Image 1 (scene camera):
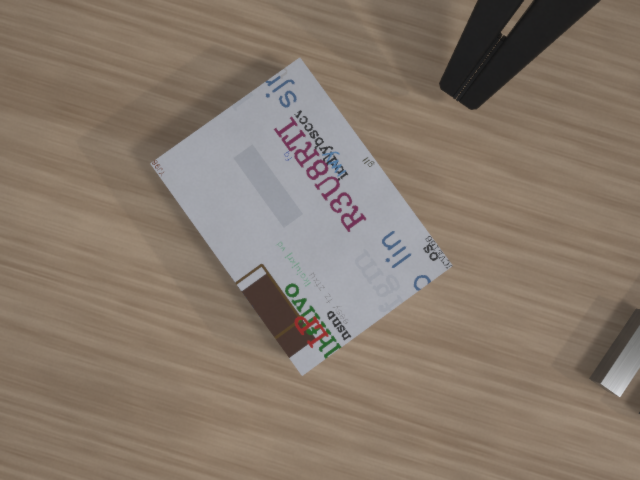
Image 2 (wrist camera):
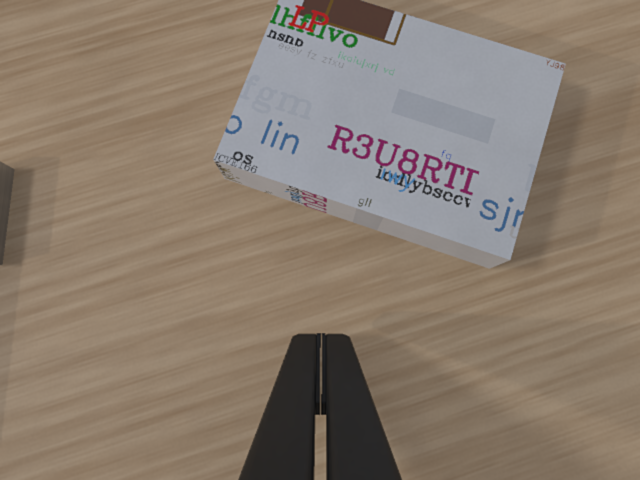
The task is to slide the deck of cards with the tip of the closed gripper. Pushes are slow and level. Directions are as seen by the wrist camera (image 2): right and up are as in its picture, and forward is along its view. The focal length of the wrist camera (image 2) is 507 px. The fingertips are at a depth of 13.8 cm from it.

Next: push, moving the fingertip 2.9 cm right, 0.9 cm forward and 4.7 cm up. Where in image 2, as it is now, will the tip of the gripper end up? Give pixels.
(419, 170)

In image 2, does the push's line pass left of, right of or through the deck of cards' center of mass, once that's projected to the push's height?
Right of it

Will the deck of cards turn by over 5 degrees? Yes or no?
Yes
